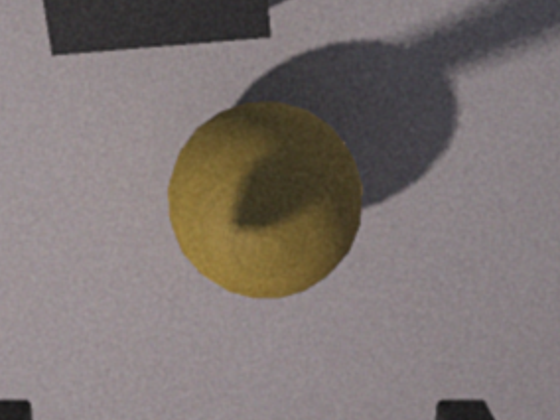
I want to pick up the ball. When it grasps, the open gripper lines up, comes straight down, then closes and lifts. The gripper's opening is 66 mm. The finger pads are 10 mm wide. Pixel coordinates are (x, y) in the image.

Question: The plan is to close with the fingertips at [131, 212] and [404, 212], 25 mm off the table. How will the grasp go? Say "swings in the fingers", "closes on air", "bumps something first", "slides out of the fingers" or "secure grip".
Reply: secure grip
